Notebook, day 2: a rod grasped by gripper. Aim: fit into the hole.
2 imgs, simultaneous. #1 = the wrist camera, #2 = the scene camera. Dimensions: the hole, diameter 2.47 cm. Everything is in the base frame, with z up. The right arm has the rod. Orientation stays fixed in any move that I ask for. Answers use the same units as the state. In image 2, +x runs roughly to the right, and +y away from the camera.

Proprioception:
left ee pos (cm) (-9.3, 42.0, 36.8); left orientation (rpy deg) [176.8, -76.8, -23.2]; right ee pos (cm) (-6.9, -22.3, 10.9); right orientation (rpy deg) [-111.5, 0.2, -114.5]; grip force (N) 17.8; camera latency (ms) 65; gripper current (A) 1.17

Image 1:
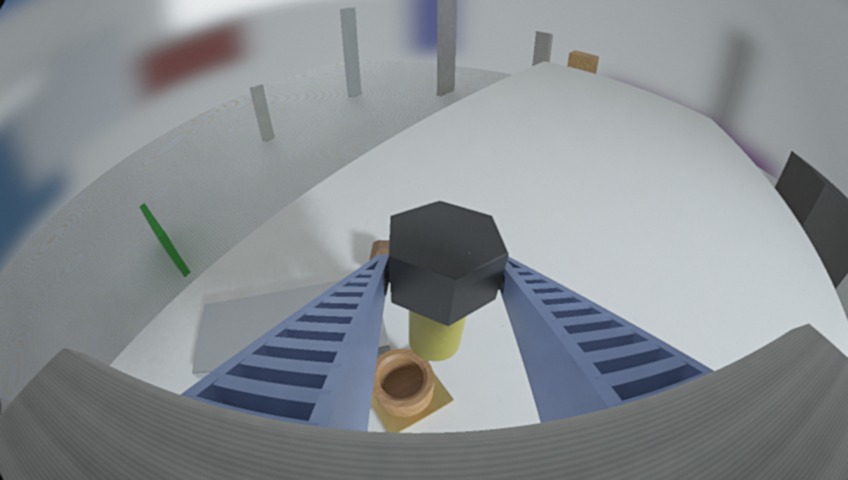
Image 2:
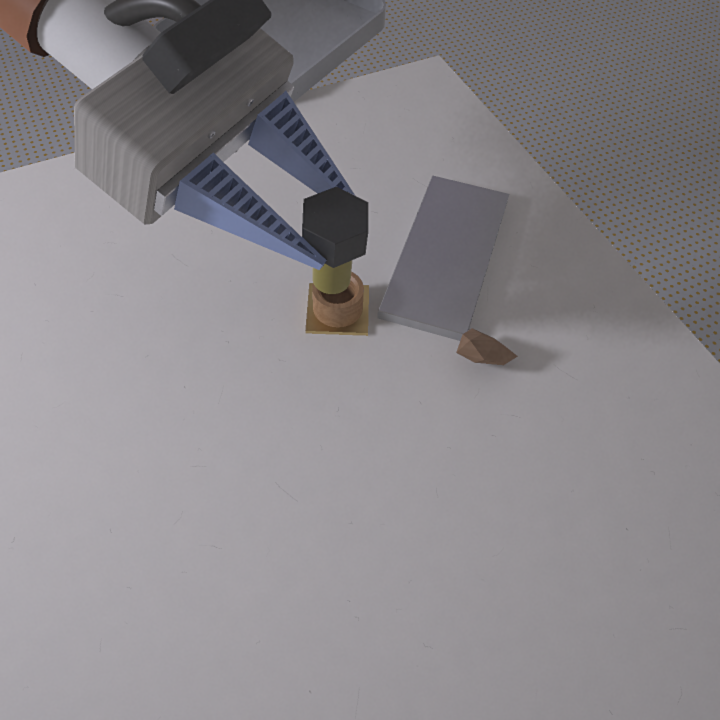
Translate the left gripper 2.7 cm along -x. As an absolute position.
(-12.0, 42.0, 36.8)
